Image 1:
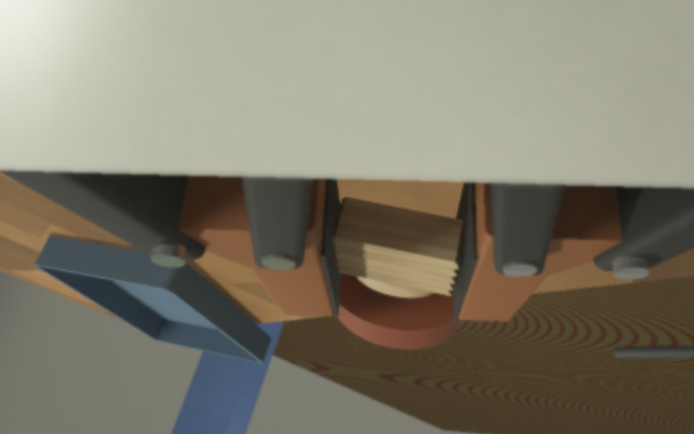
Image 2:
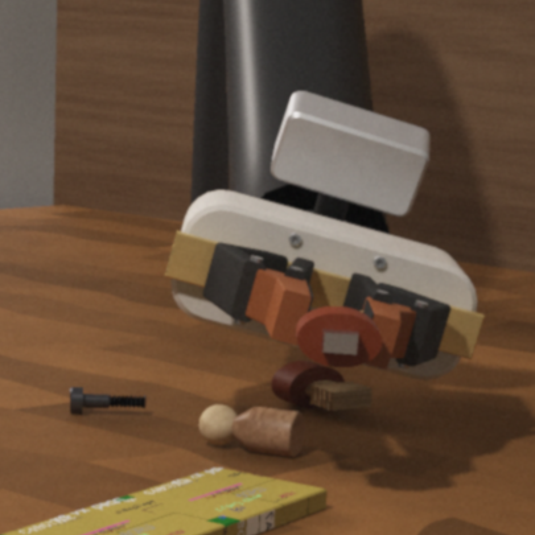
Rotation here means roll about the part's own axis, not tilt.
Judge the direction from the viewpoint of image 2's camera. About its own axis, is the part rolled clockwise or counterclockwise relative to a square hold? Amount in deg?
Counterclockwise, 11°

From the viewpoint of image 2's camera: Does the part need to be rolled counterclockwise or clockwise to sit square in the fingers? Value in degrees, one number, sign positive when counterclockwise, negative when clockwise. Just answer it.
-11

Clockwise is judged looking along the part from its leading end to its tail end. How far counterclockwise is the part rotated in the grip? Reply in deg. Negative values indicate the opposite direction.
11

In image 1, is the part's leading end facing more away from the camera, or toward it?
Away
